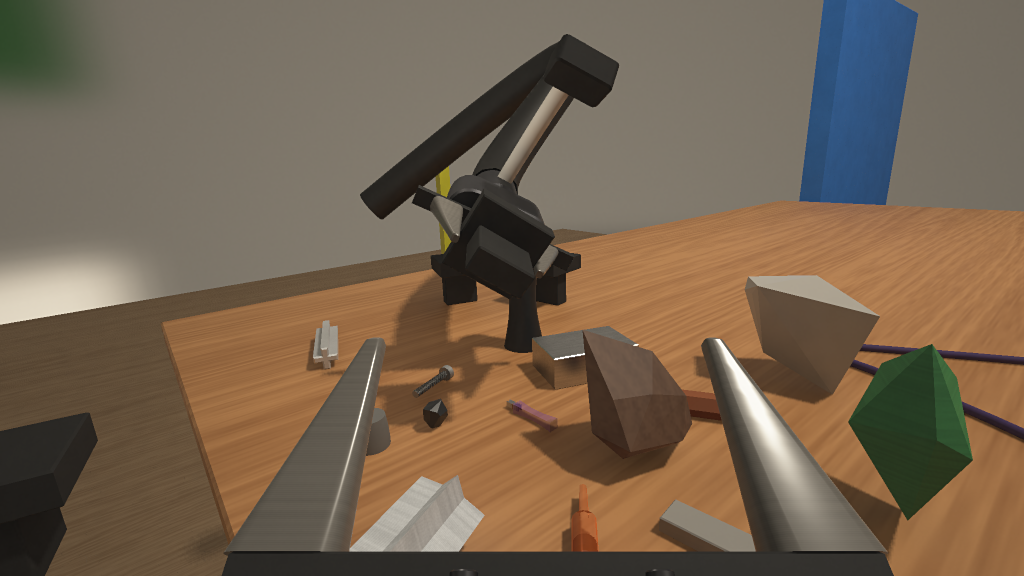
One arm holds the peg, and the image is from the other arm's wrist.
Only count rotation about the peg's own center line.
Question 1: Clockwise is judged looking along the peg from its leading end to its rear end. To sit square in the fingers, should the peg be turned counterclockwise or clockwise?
counterclockwise
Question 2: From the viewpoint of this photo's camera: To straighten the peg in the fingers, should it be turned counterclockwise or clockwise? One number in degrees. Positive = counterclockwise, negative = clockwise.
7
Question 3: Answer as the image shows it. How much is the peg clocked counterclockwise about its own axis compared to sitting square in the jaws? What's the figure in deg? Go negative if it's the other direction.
-7
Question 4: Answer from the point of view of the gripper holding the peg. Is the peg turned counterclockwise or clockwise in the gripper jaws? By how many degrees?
counterclockwise, 7°
